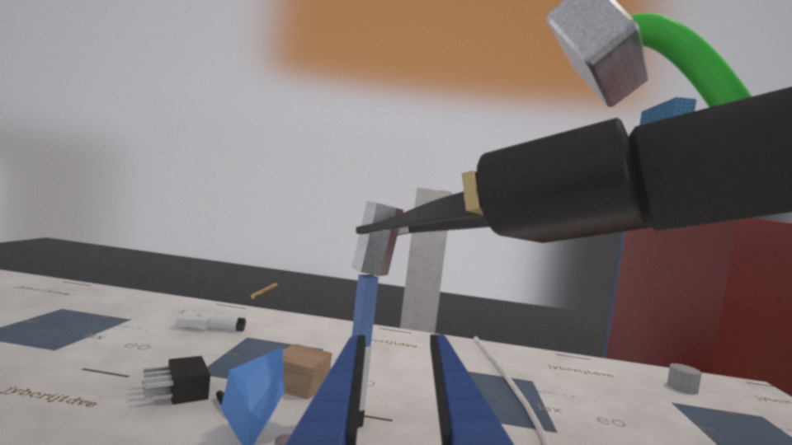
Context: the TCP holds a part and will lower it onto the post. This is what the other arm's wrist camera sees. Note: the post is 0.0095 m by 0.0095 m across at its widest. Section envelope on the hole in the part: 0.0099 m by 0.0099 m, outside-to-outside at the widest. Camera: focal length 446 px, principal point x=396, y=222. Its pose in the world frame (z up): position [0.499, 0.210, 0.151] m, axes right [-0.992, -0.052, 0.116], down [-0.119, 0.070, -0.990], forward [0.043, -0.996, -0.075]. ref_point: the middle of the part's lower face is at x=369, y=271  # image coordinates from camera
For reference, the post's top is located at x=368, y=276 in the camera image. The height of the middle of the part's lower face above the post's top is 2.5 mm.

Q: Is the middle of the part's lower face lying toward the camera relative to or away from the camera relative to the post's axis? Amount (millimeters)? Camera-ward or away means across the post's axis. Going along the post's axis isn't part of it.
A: Can't tell exactly from this view: probably between 3.0 mm toward and 10.0 mm away. A closer look or another angle would help.
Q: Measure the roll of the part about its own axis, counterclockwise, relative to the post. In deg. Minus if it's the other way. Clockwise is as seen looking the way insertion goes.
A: -1
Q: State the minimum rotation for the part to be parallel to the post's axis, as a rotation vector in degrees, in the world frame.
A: [-2, 7, 0]
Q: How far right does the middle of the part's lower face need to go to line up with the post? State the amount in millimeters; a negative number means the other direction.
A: -0.4
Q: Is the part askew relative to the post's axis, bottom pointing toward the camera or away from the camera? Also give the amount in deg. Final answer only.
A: toward, 1 deg
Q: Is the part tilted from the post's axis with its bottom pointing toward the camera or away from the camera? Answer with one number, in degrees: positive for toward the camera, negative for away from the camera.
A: 1
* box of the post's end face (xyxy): [358, 274, 379, 278]
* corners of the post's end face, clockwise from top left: x=358, y=274, x=370, y=274, x=379, y=277, x=366, y=278
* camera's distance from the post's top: 27.8 cm
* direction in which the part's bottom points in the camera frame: [-0.23, 0.97, 0.05]
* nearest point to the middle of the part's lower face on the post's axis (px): x=369, y=272
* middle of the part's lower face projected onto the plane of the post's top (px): x=369, y=275
